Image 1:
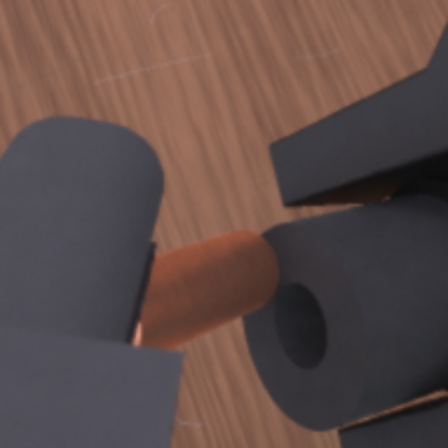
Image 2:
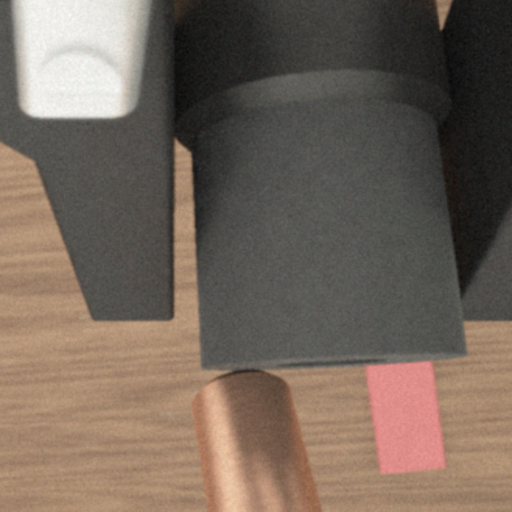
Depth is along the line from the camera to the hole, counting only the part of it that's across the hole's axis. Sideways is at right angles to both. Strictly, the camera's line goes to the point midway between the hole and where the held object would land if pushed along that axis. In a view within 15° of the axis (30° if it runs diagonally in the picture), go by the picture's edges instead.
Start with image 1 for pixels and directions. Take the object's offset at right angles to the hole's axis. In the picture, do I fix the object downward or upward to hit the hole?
Fix it downward in the picture.

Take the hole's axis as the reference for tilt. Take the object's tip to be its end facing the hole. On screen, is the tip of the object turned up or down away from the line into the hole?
up

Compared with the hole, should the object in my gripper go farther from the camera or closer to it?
It should go closer to the camera.

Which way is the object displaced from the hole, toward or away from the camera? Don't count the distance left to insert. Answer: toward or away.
away

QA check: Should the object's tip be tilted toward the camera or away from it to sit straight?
The tip should be tilted 30° toward the camera.

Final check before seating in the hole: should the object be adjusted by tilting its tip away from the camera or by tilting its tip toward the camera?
It should be adjusted by tilting its tip 30° toward the camera.
